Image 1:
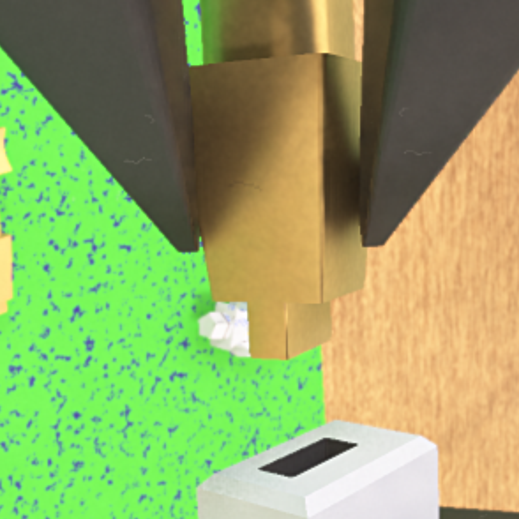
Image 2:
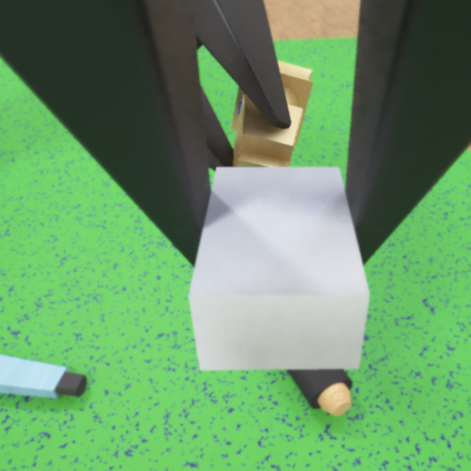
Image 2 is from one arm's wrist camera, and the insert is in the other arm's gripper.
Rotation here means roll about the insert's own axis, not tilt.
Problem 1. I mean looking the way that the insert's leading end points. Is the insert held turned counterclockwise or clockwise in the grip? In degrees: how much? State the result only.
25° clockwise

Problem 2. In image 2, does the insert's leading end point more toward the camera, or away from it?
Toward
